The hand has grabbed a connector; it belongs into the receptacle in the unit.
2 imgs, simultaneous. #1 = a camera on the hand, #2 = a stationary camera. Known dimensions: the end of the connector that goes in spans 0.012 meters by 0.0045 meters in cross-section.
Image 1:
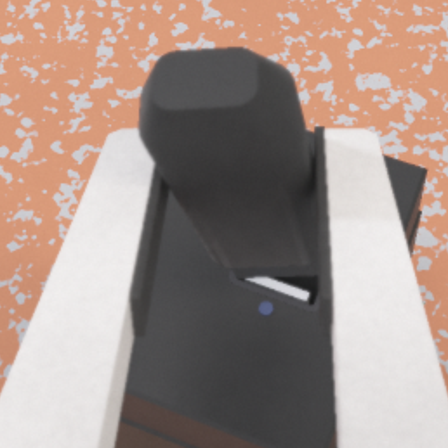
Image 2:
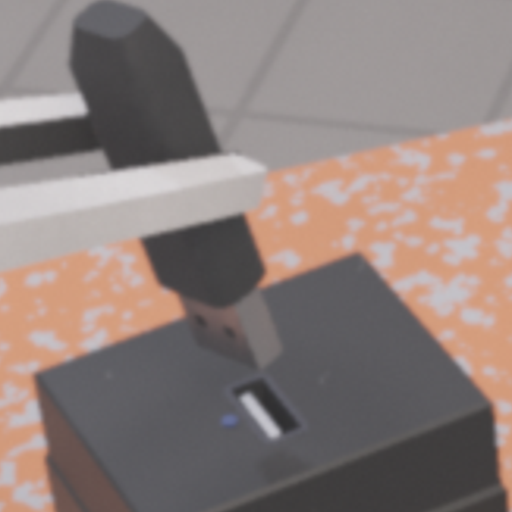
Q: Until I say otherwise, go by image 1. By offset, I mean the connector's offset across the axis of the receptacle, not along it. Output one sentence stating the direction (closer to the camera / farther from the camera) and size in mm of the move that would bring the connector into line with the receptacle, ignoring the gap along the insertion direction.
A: Move it 3.1 mm farther from the camera.
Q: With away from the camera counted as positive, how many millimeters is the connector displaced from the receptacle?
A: -3.1 mm
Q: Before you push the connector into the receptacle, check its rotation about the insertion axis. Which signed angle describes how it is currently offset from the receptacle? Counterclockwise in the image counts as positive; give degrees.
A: +21°
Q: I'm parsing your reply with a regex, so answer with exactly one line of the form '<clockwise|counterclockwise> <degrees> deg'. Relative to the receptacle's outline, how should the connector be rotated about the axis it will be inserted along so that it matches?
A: clockwise 21 deg
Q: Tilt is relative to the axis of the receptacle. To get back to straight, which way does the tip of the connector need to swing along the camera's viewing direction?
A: Toward the camera
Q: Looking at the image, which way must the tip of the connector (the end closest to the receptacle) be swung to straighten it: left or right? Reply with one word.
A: left
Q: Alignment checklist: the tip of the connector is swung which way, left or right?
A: right
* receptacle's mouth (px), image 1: (279, 278)
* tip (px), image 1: (280, 261)
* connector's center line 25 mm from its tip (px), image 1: (252, 193)
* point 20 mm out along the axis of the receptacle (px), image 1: (278, 213)
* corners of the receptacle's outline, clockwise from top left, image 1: (246, 250), (324, 278), (313, 306), (234, 278)
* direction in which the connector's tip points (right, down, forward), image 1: [0.12, 0.47, 0.88]
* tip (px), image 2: (240, 348)
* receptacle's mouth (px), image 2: (265, 408)
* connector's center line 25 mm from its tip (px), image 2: (181, 199)
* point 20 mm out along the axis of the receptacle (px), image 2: (248, 288)
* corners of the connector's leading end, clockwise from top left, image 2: (196, 346), (219, 325), (284, 350), (261, 372)
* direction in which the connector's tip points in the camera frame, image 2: [0.25, 0.75, 0.61]
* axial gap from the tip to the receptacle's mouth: 12.2 mm
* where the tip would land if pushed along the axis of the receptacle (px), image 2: (251, 421)
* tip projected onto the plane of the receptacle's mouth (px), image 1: (281, 297)
